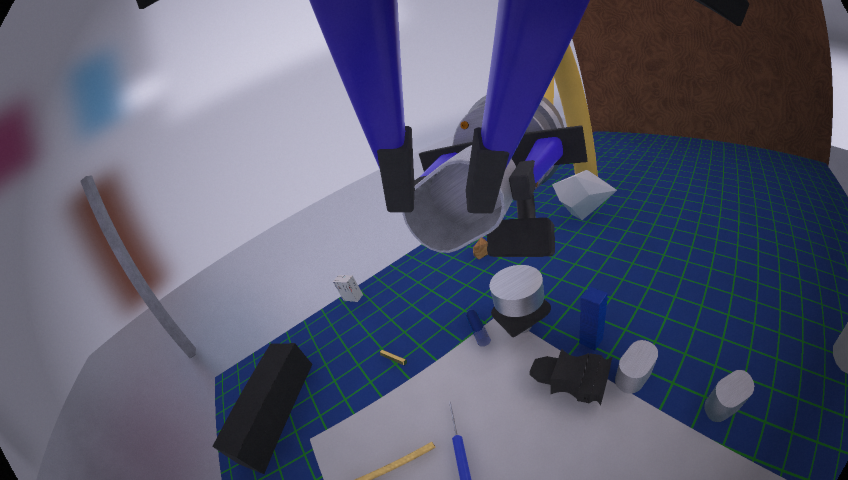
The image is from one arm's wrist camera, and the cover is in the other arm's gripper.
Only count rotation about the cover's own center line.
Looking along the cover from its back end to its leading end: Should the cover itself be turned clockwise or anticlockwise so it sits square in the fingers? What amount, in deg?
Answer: anticlockwise, 25°
